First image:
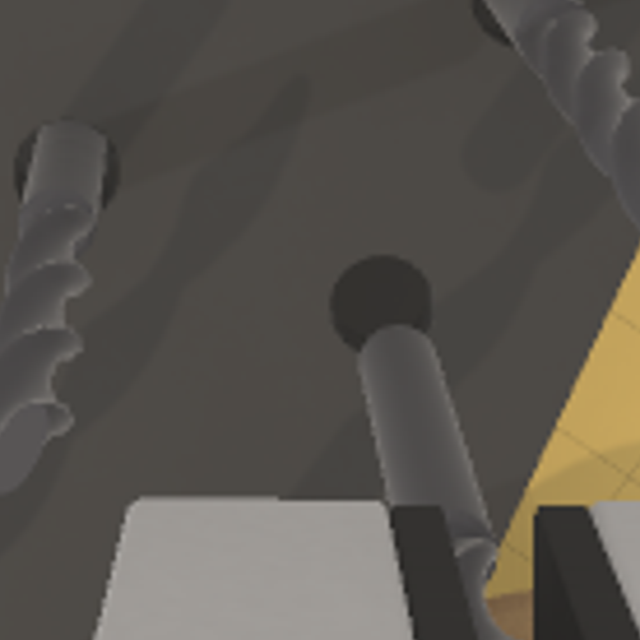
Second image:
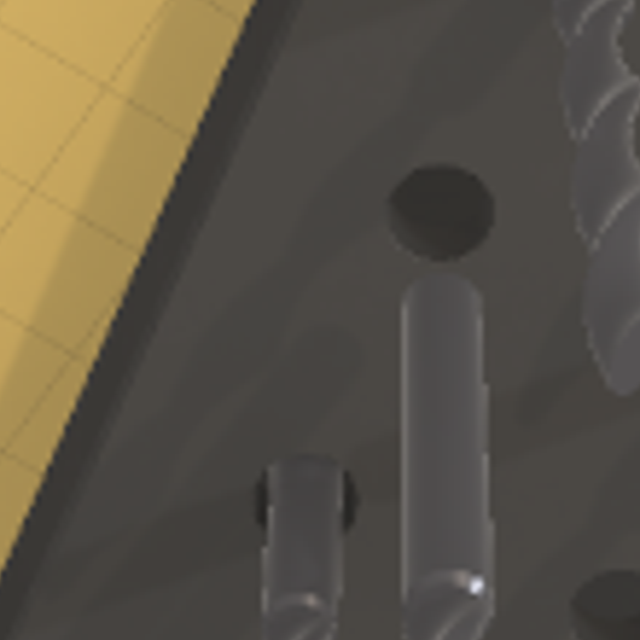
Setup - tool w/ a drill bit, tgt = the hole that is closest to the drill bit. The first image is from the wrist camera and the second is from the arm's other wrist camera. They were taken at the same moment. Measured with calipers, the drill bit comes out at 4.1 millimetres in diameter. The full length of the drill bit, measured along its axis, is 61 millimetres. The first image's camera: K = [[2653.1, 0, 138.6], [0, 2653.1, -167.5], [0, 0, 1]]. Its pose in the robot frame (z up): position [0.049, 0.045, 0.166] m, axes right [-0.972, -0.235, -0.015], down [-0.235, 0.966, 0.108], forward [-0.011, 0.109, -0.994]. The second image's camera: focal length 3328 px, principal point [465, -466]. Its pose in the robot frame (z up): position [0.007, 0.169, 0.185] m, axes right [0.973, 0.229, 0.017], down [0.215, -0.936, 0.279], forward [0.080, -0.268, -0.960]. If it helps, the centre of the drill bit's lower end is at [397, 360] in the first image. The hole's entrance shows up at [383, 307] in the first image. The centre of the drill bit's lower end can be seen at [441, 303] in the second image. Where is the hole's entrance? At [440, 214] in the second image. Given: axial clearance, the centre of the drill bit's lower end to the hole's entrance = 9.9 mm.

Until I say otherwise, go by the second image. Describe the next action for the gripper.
It's lined up and straight, so push it straight in.
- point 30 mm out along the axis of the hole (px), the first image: [433, 495]
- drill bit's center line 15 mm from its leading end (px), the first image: [423, 457]
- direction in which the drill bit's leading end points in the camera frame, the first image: [0.01, -0.11, 0.99]
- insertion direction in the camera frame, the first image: [0.01, -0.11, 0.99]
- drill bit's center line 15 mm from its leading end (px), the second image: [444, 460]
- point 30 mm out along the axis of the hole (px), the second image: [446, 521]
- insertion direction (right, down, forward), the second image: [-0.02, -0.28, 0.96]
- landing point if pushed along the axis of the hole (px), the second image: [439, 214]
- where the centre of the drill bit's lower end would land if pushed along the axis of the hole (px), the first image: [383, 307]

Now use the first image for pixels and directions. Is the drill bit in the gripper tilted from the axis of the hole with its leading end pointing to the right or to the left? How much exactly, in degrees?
0.0°
